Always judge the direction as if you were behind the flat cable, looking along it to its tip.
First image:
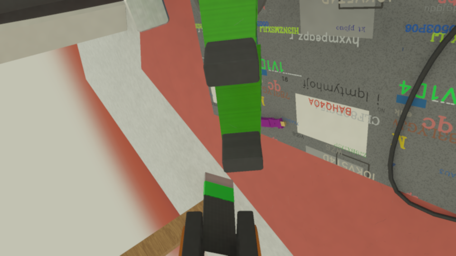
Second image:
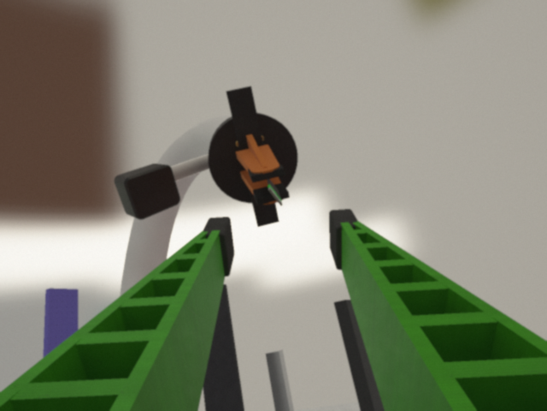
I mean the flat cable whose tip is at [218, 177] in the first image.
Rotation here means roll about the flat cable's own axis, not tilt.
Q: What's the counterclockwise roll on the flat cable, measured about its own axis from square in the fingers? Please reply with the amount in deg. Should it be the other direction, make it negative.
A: -25
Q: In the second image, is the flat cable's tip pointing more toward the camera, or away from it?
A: toward
